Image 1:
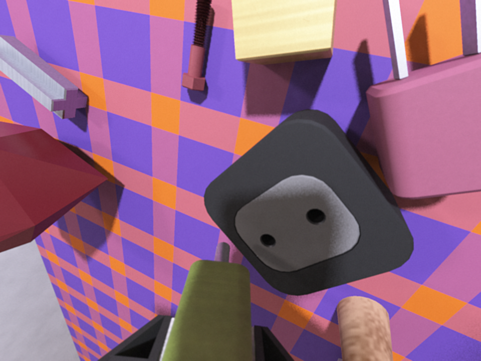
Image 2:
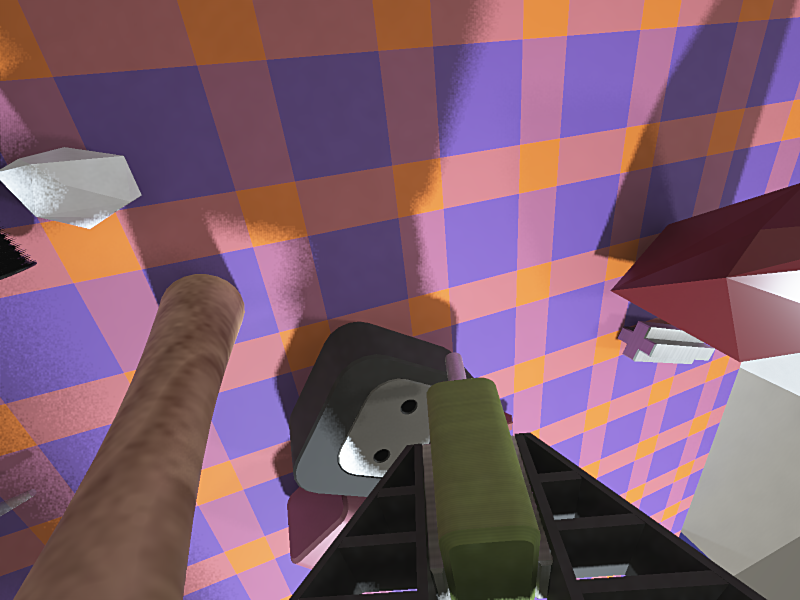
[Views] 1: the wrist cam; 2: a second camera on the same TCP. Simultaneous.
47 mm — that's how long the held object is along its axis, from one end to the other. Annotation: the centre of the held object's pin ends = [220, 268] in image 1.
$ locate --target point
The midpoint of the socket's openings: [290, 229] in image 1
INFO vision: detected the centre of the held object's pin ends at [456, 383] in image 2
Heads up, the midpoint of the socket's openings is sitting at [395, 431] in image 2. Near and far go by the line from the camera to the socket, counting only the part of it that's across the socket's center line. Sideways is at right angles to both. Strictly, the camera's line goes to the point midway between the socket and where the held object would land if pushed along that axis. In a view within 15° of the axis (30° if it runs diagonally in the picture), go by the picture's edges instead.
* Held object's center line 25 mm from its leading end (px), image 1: [209, 348]
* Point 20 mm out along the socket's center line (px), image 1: [274, 278]
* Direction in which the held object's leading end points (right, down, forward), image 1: [0.02, -0.38, 0.93]
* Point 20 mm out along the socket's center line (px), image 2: [419, 485]
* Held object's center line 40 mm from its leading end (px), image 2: [485, 547]
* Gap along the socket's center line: 9.4 mm
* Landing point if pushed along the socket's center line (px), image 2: [441, 364]
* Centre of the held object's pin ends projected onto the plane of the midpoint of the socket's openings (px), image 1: [231, 250]

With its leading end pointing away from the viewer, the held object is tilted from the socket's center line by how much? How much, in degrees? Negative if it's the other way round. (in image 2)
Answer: -0.6

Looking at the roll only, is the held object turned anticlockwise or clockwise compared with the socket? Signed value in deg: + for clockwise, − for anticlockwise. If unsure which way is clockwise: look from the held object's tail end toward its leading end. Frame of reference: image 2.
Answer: -38.8

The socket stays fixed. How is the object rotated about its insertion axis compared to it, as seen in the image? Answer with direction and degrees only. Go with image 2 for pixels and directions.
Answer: counterclockwise 38.8 degrees

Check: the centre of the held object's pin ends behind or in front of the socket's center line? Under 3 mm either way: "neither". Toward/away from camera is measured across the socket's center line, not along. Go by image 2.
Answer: In front

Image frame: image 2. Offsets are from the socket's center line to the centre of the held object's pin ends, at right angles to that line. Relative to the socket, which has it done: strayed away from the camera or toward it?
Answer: toward

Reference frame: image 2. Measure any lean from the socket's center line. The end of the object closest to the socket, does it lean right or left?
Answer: It leans right.

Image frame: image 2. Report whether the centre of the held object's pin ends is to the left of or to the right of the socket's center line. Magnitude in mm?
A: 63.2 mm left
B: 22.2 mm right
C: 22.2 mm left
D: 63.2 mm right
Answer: B

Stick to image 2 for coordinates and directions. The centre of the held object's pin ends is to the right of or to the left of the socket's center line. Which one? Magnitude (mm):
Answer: Right, 22.2 mm
